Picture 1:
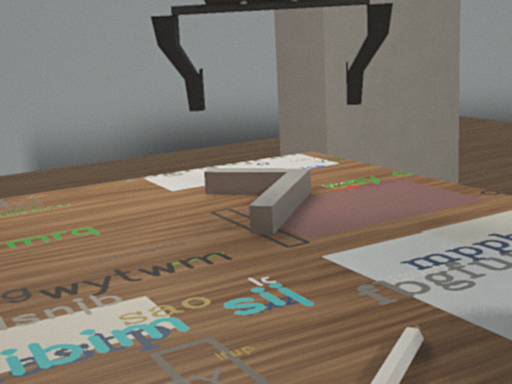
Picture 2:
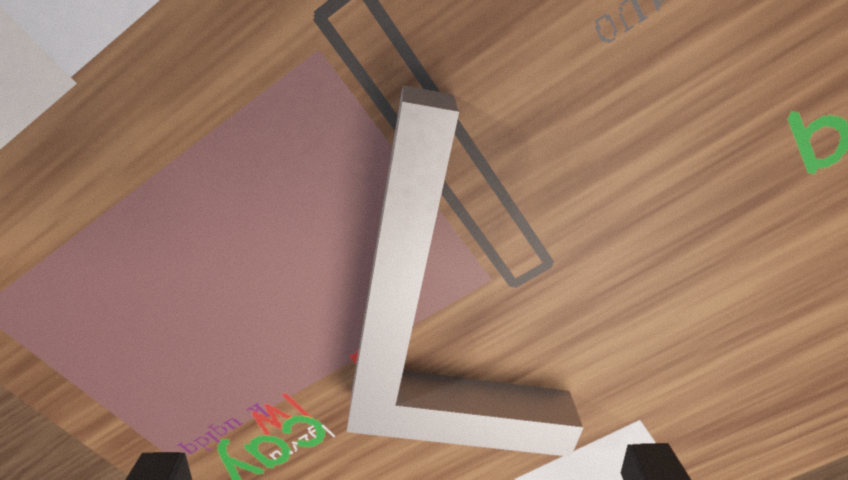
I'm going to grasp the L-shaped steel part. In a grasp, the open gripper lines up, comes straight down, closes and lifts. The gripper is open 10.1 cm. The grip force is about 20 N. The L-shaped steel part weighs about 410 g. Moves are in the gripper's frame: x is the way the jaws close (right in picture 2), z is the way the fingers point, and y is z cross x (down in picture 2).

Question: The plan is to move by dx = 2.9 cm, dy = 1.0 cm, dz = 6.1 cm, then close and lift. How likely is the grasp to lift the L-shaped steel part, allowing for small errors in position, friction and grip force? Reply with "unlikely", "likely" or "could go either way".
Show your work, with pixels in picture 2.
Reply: Open fingertips: (343, 334) and (640, 331)
Their height above the table: 1.1 cm
Way in: clear.
The fingers overlap it by 0.7 cm from their tips.
Width at the pads: 1.4 cm
Once gripped, the pads press on it head-on.
Weight: about 410 g
Center of mass: (429, 333), 1.5 cm horizontally from the middle of where it's gripped
The pads can hold that.
Answer: likely
